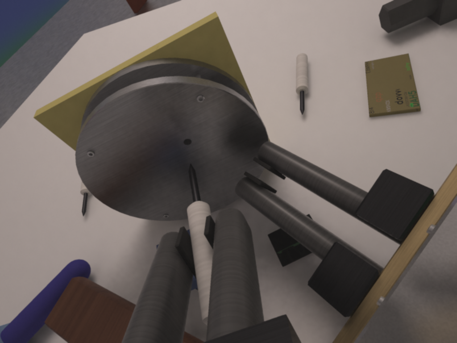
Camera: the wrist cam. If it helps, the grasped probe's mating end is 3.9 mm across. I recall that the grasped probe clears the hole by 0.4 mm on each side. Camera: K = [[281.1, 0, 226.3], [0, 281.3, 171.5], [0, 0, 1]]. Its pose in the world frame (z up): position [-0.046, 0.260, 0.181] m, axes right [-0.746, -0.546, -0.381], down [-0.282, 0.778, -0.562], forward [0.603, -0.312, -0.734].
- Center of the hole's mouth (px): (187, 141)
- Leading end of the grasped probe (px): (190, 163)
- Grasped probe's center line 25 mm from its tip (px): (196, 198)
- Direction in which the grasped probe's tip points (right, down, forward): [-0.21, -0.72, 0.66]
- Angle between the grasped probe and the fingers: 29°
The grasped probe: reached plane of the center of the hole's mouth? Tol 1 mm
No
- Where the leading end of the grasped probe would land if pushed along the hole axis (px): (187, 145)
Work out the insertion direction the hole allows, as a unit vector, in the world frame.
[0.76, -0.66, 0.00]
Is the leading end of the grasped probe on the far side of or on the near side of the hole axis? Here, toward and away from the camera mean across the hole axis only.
Far side
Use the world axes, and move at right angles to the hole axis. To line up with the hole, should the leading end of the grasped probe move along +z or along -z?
+z
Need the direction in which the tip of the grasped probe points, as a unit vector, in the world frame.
[0.76, -0.66, 0.00]
